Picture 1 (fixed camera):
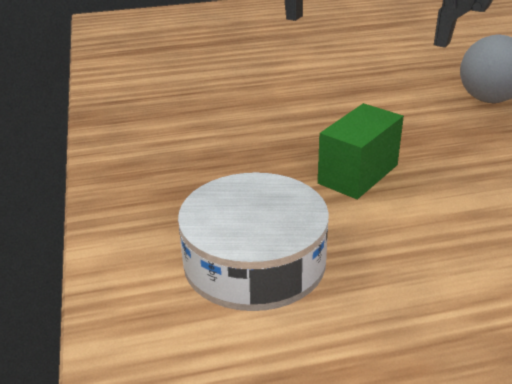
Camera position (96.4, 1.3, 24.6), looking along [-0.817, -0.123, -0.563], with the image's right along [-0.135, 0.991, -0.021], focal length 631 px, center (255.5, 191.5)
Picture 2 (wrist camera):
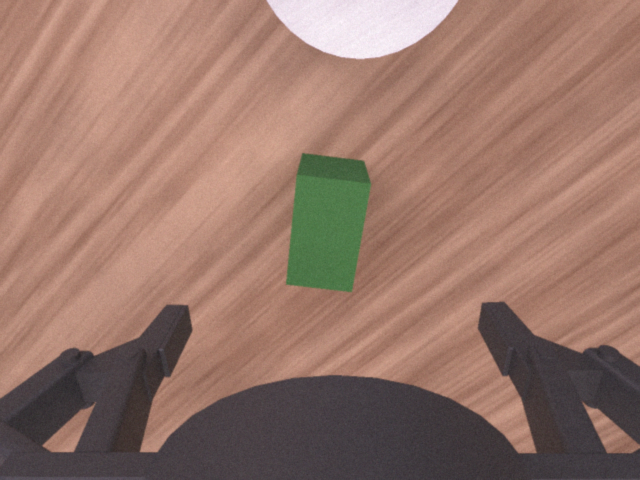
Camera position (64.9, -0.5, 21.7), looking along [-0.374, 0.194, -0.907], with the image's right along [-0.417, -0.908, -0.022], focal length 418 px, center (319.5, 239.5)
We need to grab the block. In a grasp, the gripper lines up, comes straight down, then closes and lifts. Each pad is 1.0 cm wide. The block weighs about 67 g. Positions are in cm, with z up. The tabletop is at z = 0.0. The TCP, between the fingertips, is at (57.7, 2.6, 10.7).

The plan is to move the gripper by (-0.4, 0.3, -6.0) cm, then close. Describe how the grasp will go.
The fingers miss it, and close on air.
